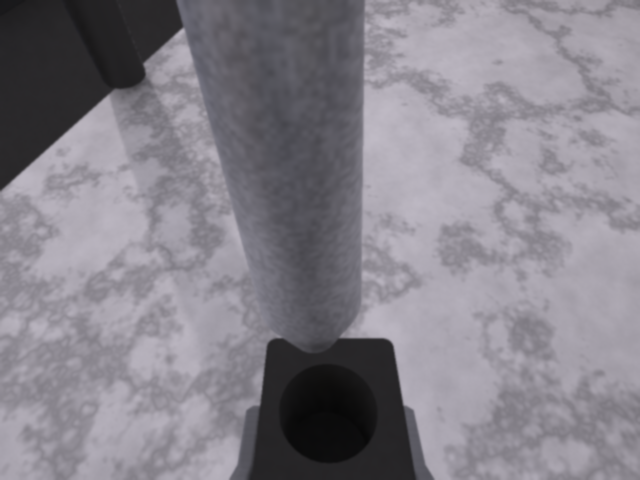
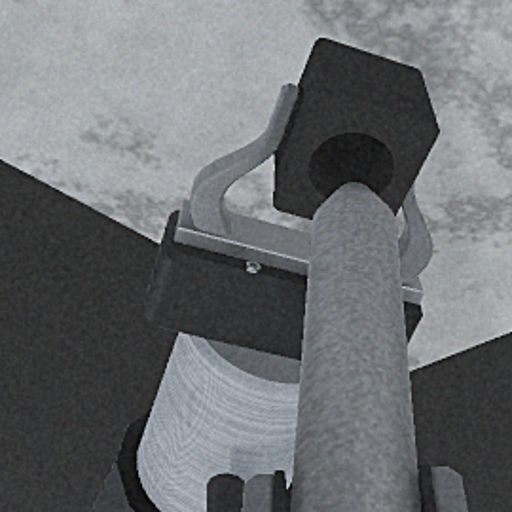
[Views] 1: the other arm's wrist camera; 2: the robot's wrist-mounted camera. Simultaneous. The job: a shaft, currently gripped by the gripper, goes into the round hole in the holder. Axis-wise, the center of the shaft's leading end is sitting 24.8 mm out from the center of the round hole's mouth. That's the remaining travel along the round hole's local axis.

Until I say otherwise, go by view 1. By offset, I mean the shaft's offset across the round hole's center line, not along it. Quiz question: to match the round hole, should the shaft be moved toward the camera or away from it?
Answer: Toward it
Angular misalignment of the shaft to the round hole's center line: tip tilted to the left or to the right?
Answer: right
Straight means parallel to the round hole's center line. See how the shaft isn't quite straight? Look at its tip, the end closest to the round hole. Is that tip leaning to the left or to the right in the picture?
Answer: Right
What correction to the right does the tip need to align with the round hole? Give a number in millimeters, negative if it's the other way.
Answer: 4
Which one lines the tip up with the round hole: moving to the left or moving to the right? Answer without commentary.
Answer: right
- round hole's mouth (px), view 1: [328, 408]
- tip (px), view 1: [314, 333]
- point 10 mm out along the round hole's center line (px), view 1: [328, 390]
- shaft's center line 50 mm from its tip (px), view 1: [290, 139]
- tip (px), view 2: [354, 198]
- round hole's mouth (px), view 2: [351, 169]
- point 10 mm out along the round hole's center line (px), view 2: [353, 188]
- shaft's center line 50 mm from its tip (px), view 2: [354, 333]
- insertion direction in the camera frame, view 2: [-0.02, -0.55, 0.84]
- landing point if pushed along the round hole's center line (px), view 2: [348, 148]
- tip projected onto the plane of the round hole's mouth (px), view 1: [315, 385]
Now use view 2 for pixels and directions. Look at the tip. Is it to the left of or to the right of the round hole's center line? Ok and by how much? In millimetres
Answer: 0 mm
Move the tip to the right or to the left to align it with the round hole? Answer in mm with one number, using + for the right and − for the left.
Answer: 0
